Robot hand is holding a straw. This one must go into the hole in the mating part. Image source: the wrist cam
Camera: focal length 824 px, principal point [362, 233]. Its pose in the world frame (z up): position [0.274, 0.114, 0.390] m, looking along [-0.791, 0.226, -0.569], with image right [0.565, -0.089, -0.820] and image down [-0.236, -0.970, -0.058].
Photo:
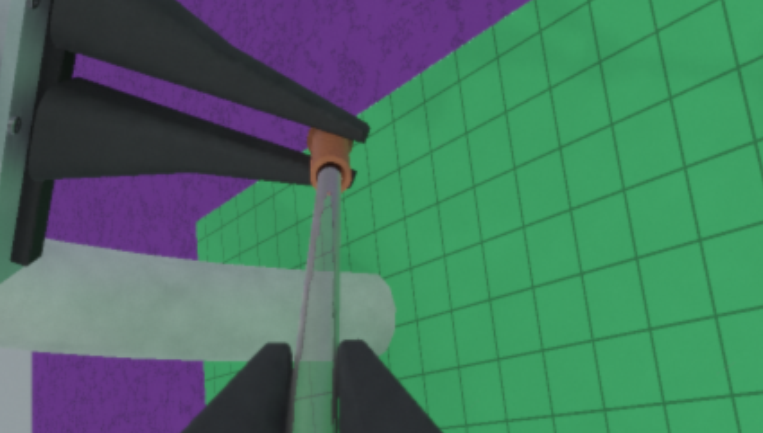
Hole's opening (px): [330, 176]
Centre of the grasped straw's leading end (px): [329, 179]
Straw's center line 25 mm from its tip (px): [327, 207]
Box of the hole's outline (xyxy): [315, 161, 345, 190]
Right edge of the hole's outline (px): [345, 176]
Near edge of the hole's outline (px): [330, 161]
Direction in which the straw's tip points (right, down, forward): [-0.02, -0.30, 0.95]
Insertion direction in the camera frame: [-0.04, -0.37, 0.93]
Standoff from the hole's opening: 11.0 mm
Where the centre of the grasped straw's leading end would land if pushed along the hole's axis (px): [329, 165]

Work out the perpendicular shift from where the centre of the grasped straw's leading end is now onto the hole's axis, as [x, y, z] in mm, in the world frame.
[-1.3, -2.3, -1.0]

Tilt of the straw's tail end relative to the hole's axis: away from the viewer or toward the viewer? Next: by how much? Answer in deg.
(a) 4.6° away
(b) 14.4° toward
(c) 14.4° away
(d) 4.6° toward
d

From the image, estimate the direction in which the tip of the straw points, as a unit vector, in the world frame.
[-0.70, 0.51, -0.51]

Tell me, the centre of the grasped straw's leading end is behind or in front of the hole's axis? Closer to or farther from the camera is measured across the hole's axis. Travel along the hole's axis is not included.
In front

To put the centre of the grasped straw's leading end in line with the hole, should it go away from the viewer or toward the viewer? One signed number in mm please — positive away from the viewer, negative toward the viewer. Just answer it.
2.9

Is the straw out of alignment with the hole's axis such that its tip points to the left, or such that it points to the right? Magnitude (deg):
1.1° right
